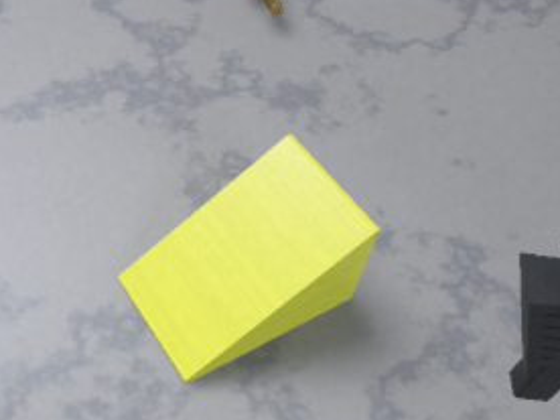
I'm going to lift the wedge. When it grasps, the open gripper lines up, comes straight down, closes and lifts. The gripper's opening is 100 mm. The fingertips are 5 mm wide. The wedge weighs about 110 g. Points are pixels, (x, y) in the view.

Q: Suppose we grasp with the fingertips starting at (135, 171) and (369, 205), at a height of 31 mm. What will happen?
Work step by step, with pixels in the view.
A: Way in: clear.
The fingers overlap it by 16 mm from their tips.
They meet a corner or a slope.
That's too steep for friction to hold.
Answer: It slips out as the fingers close.
